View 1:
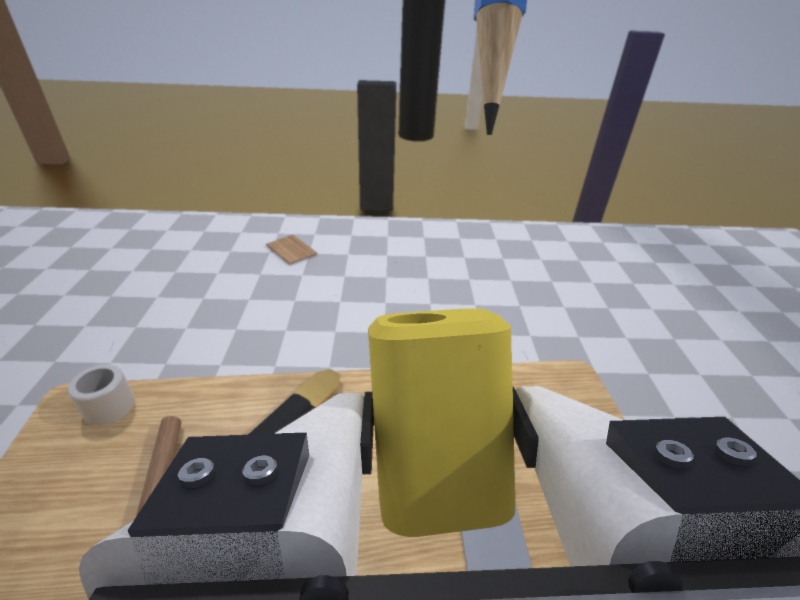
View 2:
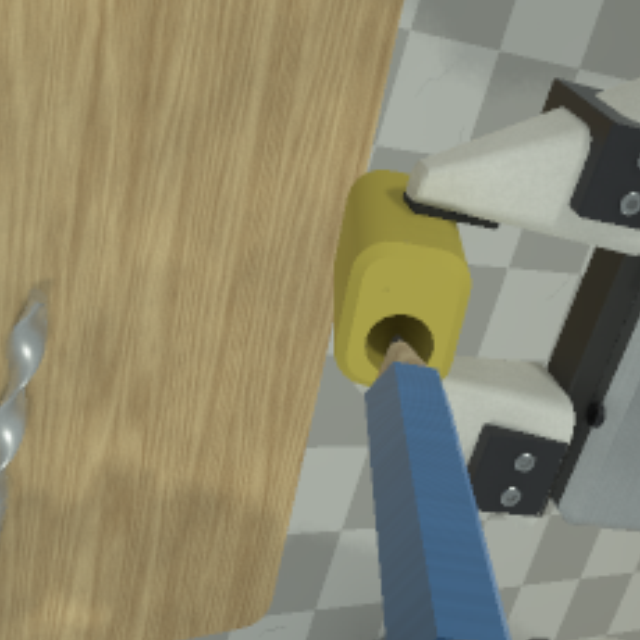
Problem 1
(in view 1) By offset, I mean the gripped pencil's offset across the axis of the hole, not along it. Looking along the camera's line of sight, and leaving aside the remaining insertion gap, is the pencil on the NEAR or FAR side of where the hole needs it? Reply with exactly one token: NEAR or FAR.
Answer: FAR
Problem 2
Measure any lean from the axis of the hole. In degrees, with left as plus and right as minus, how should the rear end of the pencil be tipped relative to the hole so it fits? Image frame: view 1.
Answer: +7°
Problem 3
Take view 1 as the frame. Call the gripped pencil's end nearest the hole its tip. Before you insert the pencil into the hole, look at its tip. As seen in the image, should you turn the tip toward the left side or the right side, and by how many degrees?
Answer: The right side, 7 degrees
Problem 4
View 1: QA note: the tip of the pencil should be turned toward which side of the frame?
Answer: Right
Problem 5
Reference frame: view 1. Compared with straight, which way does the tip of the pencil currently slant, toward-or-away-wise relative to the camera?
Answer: Toward the camera
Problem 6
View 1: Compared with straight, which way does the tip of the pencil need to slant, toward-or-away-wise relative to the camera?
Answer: Away from the camera
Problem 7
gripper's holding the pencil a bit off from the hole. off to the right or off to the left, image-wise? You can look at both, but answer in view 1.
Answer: to the right
